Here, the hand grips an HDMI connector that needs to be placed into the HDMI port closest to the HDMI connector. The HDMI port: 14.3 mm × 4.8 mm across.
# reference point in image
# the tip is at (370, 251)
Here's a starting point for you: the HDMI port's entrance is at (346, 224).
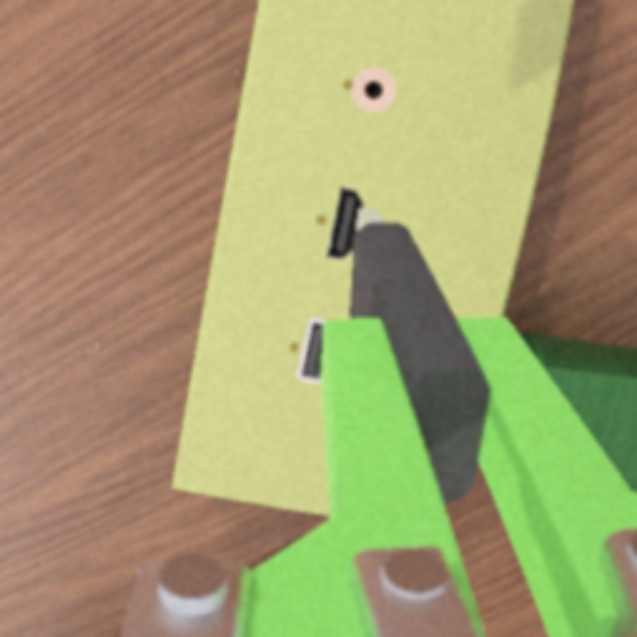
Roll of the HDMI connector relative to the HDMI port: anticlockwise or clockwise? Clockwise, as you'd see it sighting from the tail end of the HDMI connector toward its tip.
anticlockwise

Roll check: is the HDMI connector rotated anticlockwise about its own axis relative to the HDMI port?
yes

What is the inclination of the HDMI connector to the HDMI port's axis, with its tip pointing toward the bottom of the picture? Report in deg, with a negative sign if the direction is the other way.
-9

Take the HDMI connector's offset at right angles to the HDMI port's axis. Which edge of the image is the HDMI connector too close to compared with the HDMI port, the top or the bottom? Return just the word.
top

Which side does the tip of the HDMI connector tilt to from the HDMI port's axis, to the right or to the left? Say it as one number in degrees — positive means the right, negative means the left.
-3

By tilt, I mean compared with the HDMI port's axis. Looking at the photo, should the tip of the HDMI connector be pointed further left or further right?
It should be pointed further right.
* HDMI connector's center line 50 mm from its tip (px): (443, 440)
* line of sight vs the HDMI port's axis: 13 deg
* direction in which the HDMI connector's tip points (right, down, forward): [0.00, -0.38, 0.93]

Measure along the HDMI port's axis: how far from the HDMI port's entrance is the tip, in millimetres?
Can't tell exactly when looking along the axis: roughly 36 to 54 mm. A side view would help.
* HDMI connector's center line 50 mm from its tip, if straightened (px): (423, 372)
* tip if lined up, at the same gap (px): (366, 276)
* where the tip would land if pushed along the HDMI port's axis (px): (348, 205)
